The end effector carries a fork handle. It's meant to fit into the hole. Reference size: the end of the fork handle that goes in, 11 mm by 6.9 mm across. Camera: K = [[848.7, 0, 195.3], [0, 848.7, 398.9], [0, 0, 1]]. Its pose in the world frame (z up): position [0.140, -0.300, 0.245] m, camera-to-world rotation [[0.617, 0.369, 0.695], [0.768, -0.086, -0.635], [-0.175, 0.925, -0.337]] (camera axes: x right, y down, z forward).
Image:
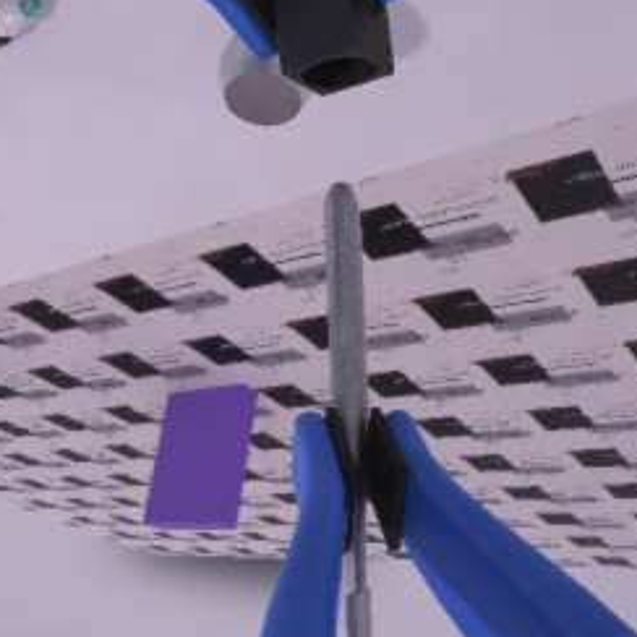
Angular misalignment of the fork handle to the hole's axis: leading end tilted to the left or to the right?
Right

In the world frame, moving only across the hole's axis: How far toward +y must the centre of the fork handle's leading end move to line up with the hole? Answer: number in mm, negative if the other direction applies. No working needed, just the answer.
2

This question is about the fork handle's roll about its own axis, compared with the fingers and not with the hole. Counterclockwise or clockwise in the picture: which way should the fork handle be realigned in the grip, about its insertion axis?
clockwise

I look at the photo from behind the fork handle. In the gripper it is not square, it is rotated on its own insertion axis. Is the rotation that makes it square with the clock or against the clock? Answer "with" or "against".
with

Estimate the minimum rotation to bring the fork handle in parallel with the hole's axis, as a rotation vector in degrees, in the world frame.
[1, 10, 0]

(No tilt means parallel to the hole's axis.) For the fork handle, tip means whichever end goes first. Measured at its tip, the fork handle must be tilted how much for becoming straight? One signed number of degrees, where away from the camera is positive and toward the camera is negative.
-9°

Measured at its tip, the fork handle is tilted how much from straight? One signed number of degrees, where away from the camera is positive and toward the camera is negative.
+9°

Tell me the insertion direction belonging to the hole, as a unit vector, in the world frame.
[-0.45, 0.00, -0.89]

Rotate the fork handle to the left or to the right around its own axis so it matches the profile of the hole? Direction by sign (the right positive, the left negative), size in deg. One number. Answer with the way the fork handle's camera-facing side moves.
-14

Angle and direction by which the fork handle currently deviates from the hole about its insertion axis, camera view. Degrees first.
14° clockwise

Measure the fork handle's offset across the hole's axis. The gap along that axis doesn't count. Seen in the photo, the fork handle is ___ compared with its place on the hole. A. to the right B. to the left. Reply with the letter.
B

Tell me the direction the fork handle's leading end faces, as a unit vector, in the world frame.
[-0.28, -0.01, -0.96]

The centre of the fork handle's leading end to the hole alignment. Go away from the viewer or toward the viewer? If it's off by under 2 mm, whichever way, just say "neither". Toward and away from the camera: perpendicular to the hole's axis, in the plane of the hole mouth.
neither

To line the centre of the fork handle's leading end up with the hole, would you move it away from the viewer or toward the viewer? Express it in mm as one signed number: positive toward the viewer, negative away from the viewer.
0

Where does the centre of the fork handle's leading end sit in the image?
(341, 187)

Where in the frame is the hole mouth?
(339, 73)

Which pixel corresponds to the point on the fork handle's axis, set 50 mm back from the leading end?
(351, 422)

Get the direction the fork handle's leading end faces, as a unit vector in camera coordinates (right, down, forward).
[-0.02, -0.99, 0.13]

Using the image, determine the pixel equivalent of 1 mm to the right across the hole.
4.9

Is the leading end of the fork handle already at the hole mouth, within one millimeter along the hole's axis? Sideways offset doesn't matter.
No

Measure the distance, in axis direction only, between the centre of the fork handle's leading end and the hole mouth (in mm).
24 mm

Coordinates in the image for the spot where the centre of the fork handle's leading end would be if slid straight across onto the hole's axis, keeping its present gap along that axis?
(352, 185)

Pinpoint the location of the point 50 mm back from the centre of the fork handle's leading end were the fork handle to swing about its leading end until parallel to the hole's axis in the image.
(369, 422)

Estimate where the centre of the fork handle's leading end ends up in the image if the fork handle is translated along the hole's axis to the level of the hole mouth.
(327, 75)
